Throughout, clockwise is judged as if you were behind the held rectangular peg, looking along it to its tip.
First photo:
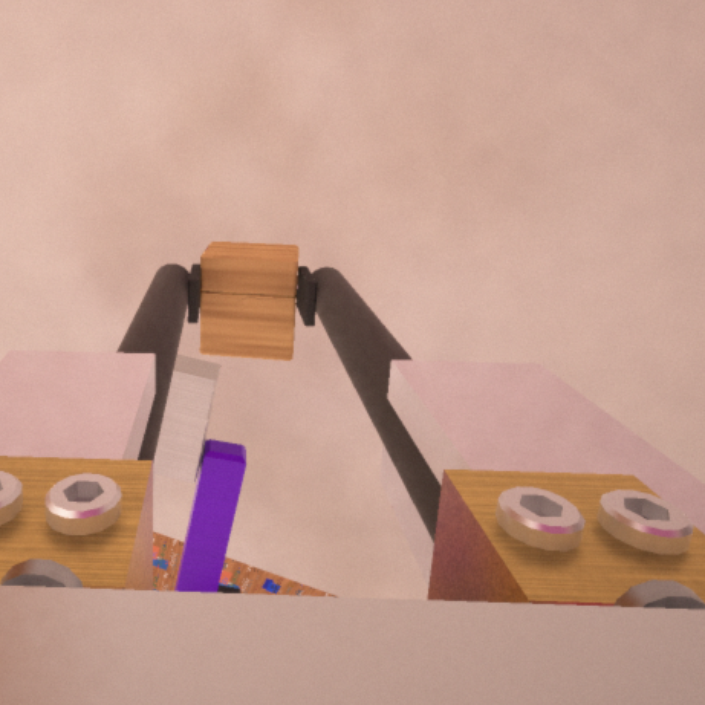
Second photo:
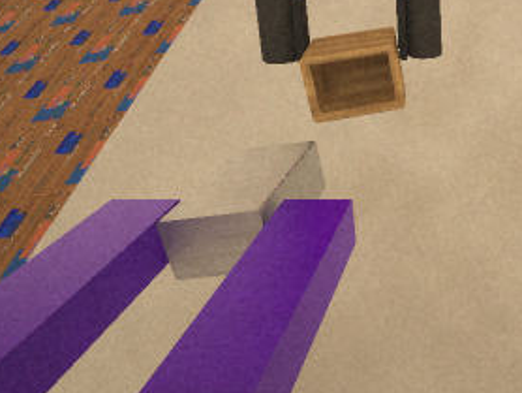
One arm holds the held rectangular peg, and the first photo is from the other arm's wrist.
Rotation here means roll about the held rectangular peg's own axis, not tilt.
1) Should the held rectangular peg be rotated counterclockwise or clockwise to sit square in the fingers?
Clockwise
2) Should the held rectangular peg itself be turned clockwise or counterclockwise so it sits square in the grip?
Clockwise
